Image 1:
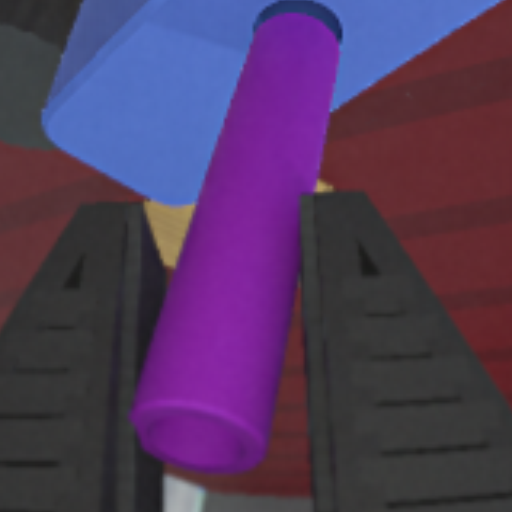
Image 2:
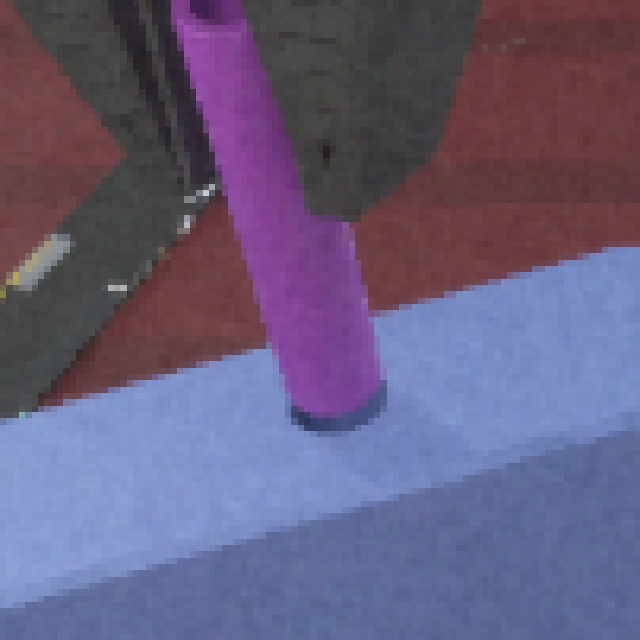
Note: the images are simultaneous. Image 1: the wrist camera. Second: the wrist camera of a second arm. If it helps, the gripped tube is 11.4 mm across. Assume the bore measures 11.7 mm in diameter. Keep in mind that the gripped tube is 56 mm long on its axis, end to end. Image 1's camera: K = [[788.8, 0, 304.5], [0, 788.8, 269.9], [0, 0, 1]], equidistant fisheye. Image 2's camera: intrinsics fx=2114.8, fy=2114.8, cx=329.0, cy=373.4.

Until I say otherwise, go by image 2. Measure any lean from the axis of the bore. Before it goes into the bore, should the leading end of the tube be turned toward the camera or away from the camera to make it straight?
toward
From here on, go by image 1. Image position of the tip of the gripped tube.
(295, 51)
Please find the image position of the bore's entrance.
(297, 33)
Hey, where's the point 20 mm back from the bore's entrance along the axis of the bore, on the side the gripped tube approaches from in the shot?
(290, 145)
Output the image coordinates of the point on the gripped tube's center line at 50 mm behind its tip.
(210, 381)
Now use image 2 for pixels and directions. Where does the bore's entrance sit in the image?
(337, 399)
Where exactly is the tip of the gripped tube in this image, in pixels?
(333, 376)
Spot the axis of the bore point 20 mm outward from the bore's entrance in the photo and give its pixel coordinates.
(304, 261)
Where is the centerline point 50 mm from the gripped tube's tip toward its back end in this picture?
(243, 43)
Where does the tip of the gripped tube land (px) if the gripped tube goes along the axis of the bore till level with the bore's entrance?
(338, 399)
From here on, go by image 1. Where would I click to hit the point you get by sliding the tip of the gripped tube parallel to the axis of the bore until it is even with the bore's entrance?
(296, 34)
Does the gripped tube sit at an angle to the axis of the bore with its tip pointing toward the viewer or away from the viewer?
Away
